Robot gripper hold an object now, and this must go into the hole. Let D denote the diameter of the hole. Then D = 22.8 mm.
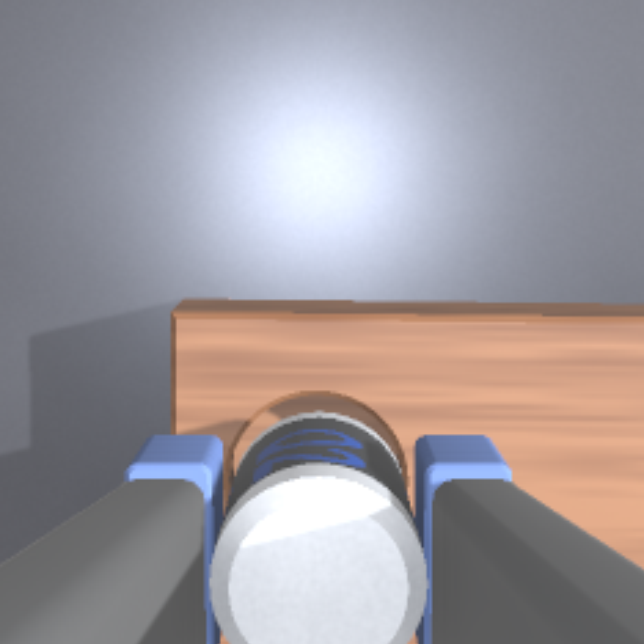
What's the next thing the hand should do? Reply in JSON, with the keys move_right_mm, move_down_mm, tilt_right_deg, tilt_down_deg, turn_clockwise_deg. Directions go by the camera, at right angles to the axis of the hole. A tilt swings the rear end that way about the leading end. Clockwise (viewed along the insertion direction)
{"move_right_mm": -0.4, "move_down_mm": 0.0, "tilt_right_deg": 0, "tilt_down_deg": 0, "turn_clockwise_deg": 0}
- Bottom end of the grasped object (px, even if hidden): (318, 493)
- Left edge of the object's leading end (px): (249, 493)
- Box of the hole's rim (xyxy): [229, 396, 402, 566]
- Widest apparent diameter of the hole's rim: 174 px
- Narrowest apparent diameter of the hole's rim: 170 px
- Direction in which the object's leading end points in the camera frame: [0.00, -0.12, 0.99]
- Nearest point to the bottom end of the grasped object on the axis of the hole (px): (315, 493)
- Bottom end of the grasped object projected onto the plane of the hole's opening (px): (318, 482)
